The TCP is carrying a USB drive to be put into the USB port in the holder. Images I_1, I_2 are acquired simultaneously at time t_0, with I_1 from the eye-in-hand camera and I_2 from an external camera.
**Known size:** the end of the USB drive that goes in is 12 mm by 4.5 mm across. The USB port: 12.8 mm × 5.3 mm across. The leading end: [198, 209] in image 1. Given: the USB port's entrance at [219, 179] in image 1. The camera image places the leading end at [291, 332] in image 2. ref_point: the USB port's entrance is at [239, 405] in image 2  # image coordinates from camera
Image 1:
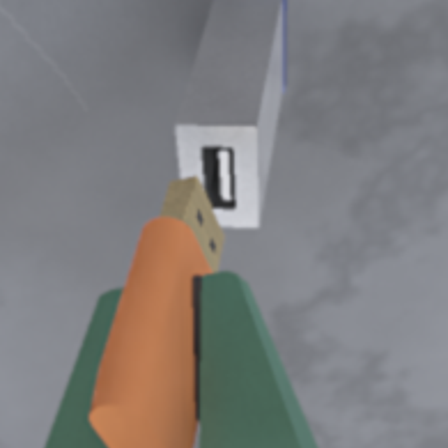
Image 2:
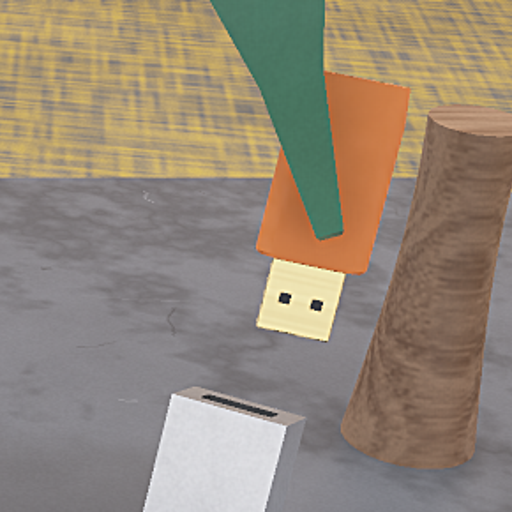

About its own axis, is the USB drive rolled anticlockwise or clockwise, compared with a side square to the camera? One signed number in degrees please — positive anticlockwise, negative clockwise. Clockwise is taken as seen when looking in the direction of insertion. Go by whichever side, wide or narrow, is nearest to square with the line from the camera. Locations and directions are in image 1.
32
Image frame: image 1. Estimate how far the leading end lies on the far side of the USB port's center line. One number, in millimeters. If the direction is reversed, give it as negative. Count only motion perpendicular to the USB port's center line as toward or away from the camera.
-5.0
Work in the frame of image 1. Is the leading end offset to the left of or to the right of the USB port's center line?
Left
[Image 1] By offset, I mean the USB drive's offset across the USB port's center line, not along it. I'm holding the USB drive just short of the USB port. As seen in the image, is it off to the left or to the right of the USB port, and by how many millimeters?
To the left, 2.1 mm
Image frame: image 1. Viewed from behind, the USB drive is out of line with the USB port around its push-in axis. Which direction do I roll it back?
Clockwise
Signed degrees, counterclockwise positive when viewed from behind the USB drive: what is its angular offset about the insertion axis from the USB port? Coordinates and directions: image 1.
+17
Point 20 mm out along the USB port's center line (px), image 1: [199, 262]
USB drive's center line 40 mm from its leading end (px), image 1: [143, 429]
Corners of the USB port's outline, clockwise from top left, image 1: [200, 145], [233, 146], [236, 210], [205, 208]
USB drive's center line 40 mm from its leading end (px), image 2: [353, 95]
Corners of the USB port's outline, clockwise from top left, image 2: [199, 397], [208, 394], [279, 414], [271, 417]
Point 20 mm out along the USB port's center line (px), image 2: [268, 291]
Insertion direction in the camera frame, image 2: [-0.19, 0.95, 0.26]
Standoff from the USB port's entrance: 14.2 mm
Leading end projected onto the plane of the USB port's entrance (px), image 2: [270, 413]
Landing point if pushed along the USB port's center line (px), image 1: [212, 151]
